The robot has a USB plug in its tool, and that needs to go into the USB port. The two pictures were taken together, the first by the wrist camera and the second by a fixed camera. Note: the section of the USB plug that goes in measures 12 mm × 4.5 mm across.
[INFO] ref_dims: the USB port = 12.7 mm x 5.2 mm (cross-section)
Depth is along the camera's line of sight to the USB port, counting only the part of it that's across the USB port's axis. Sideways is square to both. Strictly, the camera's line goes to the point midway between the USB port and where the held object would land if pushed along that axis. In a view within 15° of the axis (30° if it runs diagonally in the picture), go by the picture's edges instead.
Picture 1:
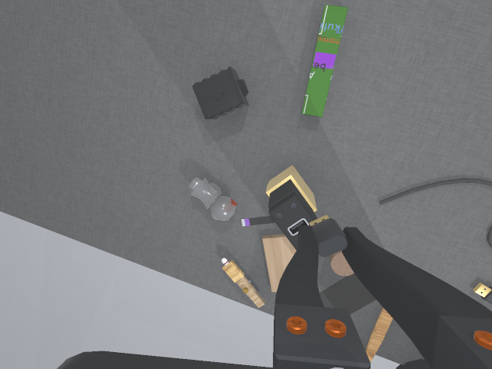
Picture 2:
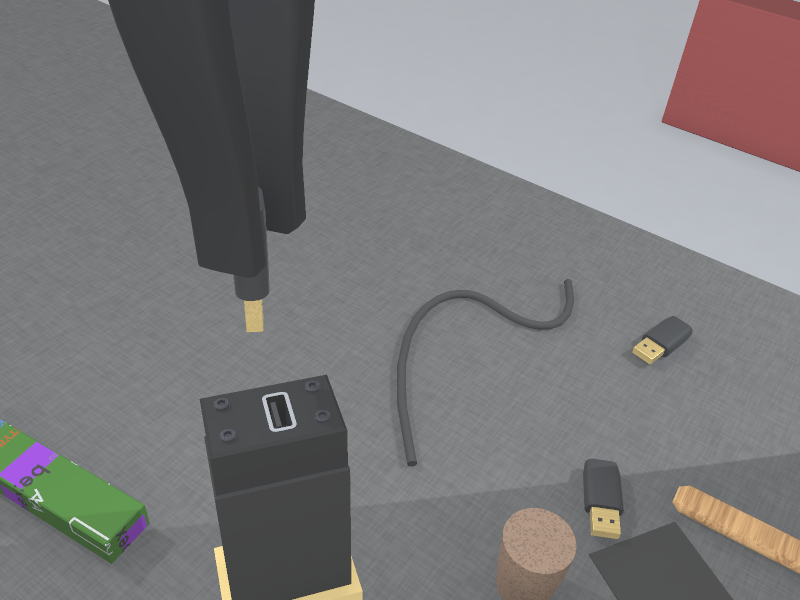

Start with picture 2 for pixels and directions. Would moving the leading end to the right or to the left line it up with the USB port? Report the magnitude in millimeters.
right, 4.1 mm
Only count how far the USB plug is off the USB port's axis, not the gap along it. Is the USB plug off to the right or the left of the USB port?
It's off to the left.
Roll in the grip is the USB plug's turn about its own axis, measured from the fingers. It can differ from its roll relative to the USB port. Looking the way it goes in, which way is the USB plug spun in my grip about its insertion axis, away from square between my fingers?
Counterclockwise
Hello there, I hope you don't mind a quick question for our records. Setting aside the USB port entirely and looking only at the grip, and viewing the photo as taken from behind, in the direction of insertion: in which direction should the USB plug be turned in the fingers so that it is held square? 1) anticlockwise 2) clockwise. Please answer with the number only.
2
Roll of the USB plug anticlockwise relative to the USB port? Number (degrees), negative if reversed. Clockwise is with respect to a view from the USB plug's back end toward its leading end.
-9
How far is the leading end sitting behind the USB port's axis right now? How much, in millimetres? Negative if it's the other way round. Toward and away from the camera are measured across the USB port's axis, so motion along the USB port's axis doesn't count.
15.0
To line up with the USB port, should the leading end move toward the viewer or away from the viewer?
toward
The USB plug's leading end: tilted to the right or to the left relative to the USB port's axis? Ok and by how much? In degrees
left, 1°
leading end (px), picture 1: [319, 221]
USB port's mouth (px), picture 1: [298, 227]
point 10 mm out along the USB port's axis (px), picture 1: [299, 231]
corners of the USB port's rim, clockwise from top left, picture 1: [288, 229], [303, 219], [307, 225], [293, 234]
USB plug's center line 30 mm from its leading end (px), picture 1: [329, 240]
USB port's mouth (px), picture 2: [279, 411]
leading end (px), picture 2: [255, 318]
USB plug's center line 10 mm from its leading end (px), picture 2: [252, 289]
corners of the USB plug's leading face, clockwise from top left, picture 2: [246, 305], [263, 305], [263, 332], [246, 333]
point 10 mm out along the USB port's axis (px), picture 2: [276, 384]
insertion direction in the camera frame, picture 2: [-0.03, 0.80, 0.60]
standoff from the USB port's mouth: 21.1 mm
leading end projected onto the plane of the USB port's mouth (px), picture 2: [260, 376]
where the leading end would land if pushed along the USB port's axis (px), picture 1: [314, 212]
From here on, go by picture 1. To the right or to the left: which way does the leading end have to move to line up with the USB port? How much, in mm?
left, 14.3 mm
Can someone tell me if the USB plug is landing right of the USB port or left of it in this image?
It's landing right of it.
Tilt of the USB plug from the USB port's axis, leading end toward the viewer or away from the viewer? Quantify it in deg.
toward, 1°
